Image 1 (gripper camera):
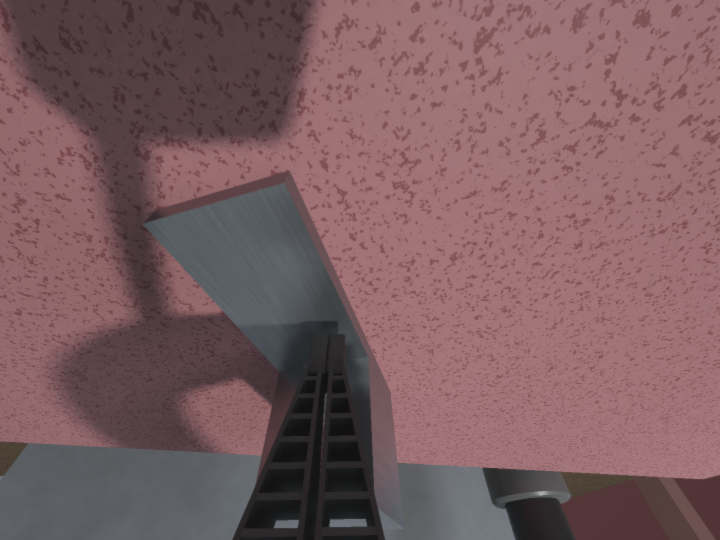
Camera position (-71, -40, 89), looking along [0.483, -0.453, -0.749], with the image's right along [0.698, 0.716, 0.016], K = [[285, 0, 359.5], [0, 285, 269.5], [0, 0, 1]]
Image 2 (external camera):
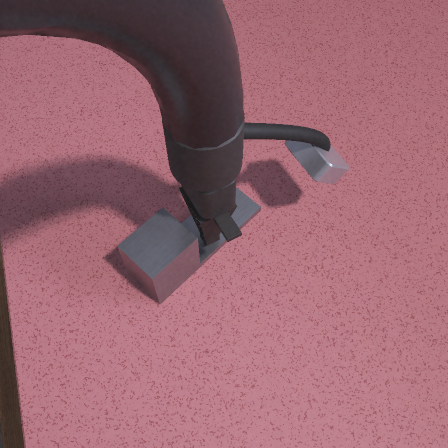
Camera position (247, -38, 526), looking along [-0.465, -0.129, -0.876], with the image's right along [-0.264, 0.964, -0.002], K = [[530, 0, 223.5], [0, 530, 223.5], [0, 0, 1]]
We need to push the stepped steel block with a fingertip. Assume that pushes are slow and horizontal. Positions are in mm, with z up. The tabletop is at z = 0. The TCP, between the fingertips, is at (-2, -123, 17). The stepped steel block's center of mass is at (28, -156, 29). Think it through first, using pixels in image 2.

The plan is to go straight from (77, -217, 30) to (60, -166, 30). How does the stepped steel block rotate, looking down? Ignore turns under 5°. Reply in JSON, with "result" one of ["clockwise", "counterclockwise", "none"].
Center of mass: (171, 250)
Path: (98, 277) to (152, 275)
Looking along the push, its line passes 28 mm right of the center of mass.
Pushing on the right turns it counterclockwise.
Answer: {"result": "counterclockwise"}
